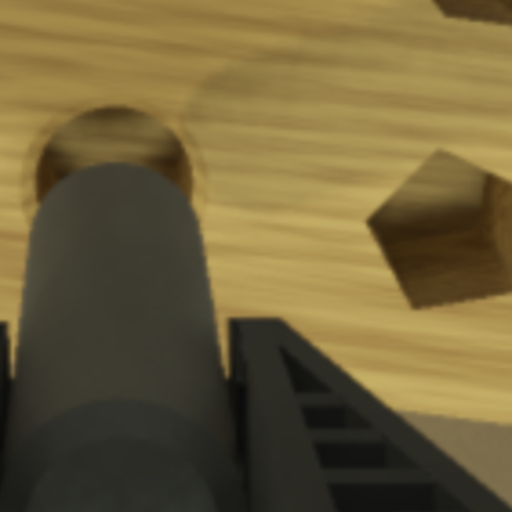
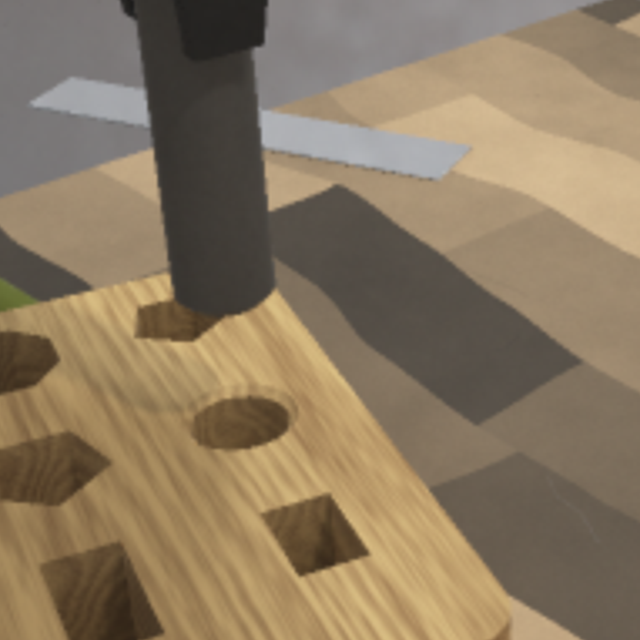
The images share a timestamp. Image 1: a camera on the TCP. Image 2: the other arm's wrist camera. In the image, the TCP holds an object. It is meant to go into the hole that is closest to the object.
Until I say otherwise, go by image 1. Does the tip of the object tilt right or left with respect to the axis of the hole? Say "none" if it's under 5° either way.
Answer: none
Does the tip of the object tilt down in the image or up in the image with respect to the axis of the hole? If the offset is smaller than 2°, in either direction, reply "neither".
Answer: neither
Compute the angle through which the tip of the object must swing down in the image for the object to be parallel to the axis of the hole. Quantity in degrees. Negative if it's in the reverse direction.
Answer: 0
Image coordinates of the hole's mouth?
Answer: (114, 187)
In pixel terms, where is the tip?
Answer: (115, 241)
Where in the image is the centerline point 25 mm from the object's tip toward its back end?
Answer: (117, 313)
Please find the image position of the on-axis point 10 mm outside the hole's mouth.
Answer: (114, 209)
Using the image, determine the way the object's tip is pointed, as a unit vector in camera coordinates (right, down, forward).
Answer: [0.02, -0.14, 0.99]
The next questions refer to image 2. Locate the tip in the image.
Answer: (225, 297)
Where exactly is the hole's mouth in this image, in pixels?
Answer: (239, 415)
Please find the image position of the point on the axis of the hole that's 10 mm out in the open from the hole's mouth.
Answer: (233, 366)
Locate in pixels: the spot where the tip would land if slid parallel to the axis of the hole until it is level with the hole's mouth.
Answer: (239, 415)
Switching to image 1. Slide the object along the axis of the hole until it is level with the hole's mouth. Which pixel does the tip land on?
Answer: (114, 186)
